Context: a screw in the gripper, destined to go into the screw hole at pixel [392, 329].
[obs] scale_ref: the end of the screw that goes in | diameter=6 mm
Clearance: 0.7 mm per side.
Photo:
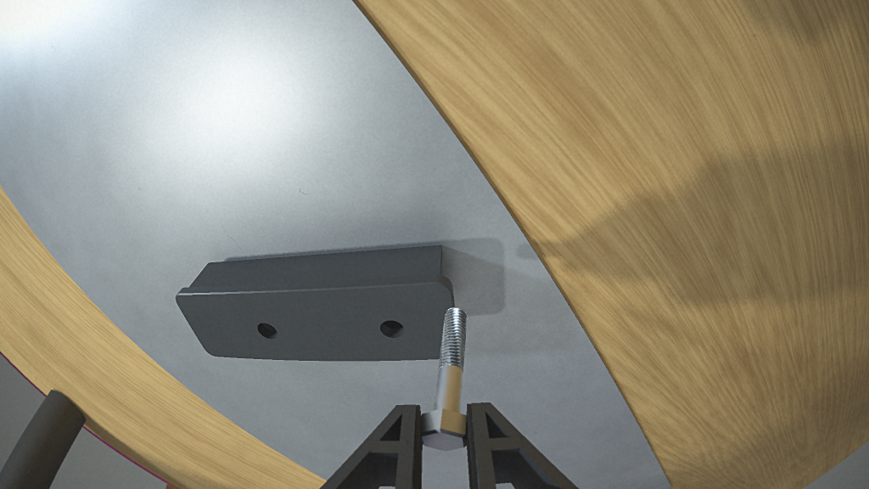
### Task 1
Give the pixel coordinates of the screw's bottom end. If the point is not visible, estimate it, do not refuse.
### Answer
[456, 314]
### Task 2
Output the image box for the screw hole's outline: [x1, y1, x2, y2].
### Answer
[380, 320, 404, 337]
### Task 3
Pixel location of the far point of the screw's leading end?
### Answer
[454, 321]
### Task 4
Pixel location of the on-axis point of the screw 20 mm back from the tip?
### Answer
[450, 376]
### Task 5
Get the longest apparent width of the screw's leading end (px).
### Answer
22
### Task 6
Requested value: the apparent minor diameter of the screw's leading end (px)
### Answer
15
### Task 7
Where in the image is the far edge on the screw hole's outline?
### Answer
[391, 337]
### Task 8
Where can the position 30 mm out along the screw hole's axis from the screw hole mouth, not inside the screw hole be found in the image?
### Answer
[376, 412]
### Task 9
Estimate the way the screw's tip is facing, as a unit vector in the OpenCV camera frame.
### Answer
[0.11, -0.59, 0.80]
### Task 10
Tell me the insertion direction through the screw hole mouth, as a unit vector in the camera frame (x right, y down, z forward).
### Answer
[0.05, -0.54, 0.84]
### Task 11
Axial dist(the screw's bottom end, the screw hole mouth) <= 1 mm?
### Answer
No
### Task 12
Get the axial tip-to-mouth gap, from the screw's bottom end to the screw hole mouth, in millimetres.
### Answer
7
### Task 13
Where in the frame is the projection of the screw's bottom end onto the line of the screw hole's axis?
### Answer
[389, 345]
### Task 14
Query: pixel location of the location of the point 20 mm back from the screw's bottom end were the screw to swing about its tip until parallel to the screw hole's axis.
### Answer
[455, 373]
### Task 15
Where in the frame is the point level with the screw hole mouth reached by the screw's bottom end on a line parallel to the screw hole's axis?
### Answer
[456, 297]
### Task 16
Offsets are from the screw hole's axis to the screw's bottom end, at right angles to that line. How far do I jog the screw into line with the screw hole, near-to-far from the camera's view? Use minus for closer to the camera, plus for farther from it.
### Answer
+15 mm
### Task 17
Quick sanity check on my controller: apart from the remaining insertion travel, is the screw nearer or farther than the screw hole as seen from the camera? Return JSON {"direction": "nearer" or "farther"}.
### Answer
{"direction": "nearer"}
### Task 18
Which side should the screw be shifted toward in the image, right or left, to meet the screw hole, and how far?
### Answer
Left, 17 mm
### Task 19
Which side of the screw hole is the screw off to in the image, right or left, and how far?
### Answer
Right, 17 mm
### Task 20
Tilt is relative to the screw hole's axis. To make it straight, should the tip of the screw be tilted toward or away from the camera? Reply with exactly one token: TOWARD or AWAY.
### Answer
AWAY
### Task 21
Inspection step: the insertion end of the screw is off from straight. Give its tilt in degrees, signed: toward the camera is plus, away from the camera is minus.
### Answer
4°
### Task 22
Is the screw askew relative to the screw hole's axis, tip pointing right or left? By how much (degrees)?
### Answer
3 deg right
